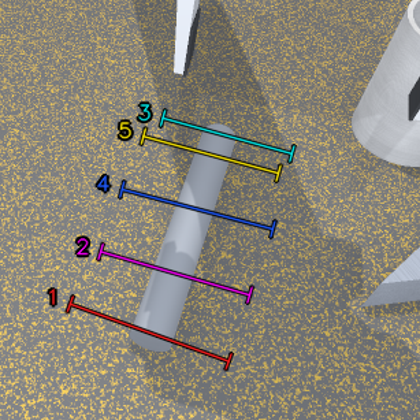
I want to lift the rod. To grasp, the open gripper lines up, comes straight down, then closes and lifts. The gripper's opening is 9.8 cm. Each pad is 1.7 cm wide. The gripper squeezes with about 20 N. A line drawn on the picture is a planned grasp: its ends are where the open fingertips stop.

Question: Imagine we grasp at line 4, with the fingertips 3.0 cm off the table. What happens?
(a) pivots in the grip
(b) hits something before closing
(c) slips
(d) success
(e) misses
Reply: e
